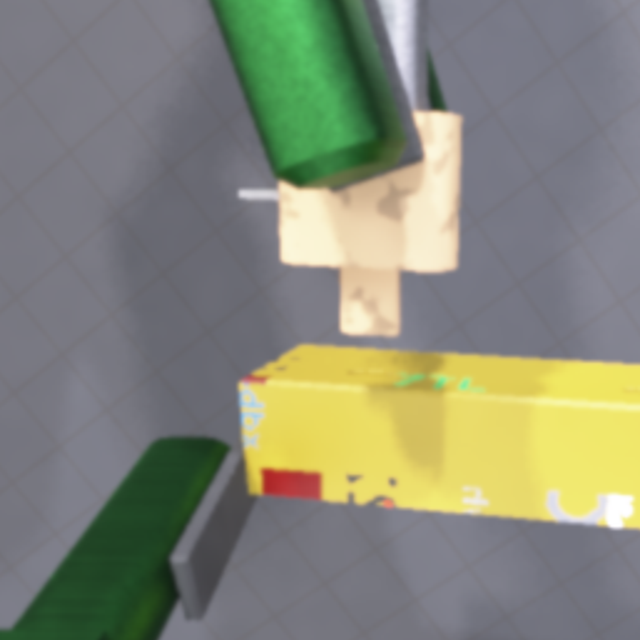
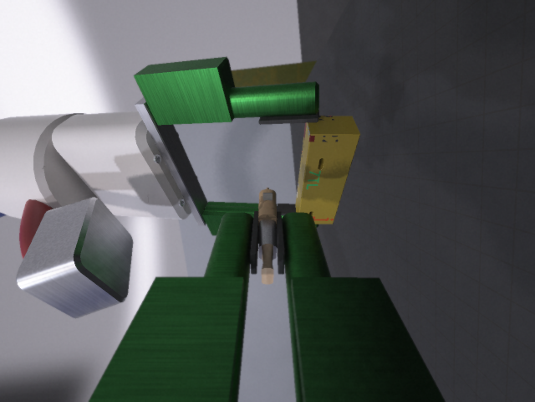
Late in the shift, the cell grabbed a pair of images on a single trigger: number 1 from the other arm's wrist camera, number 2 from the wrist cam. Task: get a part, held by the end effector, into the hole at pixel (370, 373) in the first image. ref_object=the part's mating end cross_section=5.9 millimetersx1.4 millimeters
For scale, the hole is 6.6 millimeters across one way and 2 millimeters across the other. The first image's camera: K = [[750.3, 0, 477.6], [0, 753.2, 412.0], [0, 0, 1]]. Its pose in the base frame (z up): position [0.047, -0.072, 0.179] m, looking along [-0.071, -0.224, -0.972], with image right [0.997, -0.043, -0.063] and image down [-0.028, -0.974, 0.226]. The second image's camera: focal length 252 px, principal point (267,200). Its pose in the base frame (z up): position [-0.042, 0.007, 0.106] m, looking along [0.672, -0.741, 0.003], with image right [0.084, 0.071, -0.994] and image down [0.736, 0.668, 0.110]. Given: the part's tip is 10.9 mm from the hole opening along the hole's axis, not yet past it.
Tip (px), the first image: (370,333)
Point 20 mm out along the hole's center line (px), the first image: (368,220)
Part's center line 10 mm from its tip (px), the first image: (369,228)
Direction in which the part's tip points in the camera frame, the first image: [-0.04, 0.95, 0.31]
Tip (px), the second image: (267,191)
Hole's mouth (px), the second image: (321,164)
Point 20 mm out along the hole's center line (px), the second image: (328,194)
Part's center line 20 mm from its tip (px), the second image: (267,227)
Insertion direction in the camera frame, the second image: [0.00, -0.73, 0.69]
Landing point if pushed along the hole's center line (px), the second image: (267,175)
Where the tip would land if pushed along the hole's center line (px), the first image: (372,437)
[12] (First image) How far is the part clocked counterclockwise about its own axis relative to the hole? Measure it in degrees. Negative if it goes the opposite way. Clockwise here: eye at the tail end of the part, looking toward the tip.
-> 0.0
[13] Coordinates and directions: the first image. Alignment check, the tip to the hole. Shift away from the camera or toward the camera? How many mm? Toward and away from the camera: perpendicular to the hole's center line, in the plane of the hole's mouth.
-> Away, 25.8 mm
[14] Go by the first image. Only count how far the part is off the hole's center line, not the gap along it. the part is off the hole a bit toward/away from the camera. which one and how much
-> toward, 25.8 mm
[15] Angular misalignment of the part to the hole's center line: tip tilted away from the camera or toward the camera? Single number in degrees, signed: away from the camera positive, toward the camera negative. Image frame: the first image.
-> 0.2
